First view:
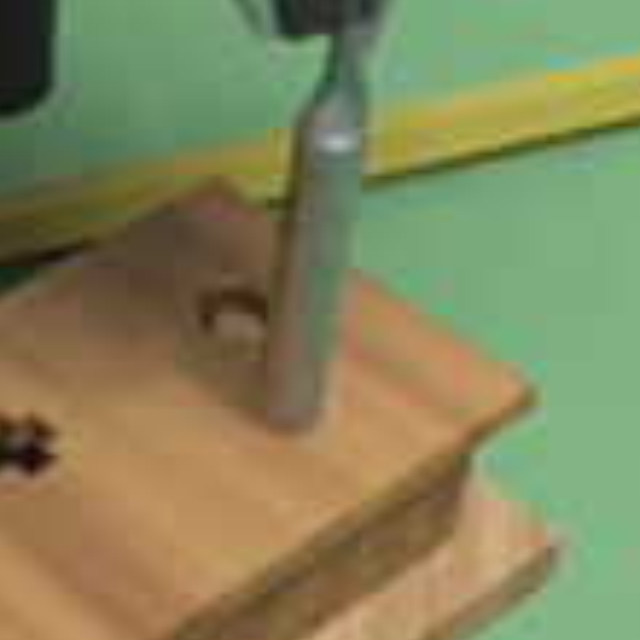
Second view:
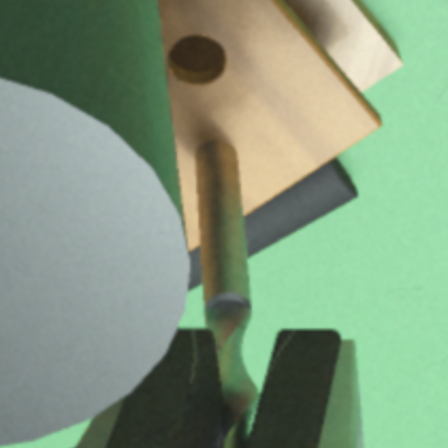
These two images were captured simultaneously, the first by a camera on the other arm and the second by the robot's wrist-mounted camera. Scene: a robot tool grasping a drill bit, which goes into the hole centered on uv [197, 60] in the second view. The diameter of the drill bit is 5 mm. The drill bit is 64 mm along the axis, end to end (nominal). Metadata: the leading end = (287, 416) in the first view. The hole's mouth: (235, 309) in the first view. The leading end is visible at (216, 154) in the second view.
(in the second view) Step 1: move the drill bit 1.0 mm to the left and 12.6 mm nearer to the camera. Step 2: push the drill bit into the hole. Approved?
No. Tilt the drill bit's back end 3° nearer to the camera, pivoting on its leading end. Then make that move, and push it straight in.
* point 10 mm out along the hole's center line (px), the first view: (249, 209)
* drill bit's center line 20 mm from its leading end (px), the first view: (318, 215)
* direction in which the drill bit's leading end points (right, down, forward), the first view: [0.02, 0.72, 0.70]
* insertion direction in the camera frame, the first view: [0.01, 0.75, 0.66]
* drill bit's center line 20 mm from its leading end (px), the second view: (224, 261)
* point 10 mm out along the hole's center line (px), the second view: (201, 106)
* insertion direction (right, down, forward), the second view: [-0.24, -0.62, 0.75]
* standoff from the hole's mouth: 0.3 mm
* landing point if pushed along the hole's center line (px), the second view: (216, 153)
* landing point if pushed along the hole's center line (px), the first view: (286, 418)

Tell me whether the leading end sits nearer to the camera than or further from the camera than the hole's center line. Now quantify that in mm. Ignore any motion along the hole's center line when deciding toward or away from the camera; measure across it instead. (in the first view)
nearer, 11.6 mm
